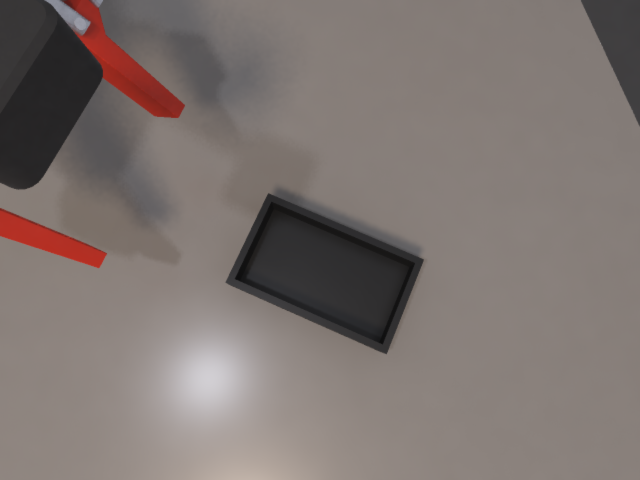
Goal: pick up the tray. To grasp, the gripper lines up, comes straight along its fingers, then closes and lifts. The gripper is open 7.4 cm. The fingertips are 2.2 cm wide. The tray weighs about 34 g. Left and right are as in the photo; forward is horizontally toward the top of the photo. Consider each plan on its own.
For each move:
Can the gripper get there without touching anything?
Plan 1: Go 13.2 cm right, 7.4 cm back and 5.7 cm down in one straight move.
No
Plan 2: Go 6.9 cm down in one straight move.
No
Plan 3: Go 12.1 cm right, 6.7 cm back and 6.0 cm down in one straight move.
No
